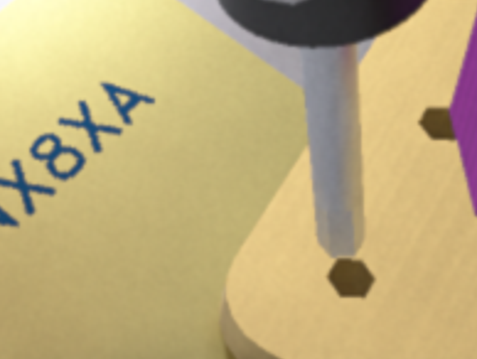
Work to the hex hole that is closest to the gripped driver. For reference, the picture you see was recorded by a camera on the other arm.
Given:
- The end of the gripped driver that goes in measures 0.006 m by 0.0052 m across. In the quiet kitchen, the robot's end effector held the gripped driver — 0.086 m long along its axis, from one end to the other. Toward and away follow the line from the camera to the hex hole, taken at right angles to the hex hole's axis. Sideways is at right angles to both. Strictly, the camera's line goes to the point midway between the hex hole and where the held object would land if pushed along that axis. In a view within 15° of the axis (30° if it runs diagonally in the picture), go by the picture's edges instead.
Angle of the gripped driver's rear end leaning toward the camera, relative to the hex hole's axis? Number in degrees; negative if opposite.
-2

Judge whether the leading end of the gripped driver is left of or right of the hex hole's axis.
left

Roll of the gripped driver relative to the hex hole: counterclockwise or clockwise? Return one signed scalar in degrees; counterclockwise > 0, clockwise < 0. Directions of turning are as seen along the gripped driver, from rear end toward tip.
0

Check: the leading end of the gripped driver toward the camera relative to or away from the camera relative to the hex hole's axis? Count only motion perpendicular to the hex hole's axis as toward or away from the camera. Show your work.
Tip at (341, 241), hex hole at (350, 278)
Gap along the axis ≈ 13.8 mm
Pushed straight in, it lands at (321, 290)
Its miss has a component of 23.0 px toward the camera
Scale that way ≈ 6.46 px/mm
Offset = 23.0 / 6.46 = 3.6 mm
So: toward

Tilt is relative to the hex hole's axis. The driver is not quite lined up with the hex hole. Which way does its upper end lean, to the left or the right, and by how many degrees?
To the left, 14°

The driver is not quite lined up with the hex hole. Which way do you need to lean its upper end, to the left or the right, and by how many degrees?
To the right, 14°

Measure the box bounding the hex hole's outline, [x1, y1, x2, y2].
[327, 258, 374, 298]

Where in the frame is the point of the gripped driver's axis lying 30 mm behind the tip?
(331, 80)

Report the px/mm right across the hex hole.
7.6

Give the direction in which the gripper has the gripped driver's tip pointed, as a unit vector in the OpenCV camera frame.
[0.19, 0.65, 0.74]

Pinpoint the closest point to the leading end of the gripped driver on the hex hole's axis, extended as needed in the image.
(372, 228)
